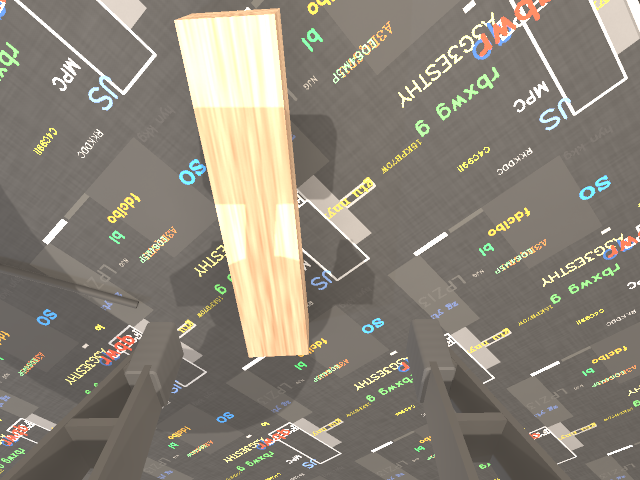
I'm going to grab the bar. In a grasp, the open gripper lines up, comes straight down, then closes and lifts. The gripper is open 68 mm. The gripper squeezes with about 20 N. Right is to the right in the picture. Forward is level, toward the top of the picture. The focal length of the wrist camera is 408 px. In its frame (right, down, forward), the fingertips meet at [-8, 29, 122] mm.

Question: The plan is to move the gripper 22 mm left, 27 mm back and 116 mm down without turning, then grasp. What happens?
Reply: It's held firmly, and lifts cleanly.

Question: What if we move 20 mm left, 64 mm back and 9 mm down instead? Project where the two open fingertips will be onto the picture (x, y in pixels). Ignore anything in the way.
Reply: [166, 433] and [335, 431]

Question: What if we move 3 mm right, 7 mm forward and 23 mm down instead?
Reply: [204, 271] and [406, 269]

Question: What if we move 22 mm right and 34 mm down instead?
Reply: [264, 269] and [448, 267]

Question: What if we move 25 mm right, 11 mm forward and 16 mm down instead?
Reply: [267, 275] and [481, 272]

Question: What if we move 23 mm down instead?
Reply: [198, 288] and [395, 286]

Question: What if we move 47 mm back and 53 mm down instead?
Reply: [229, 324] and [374, 322]
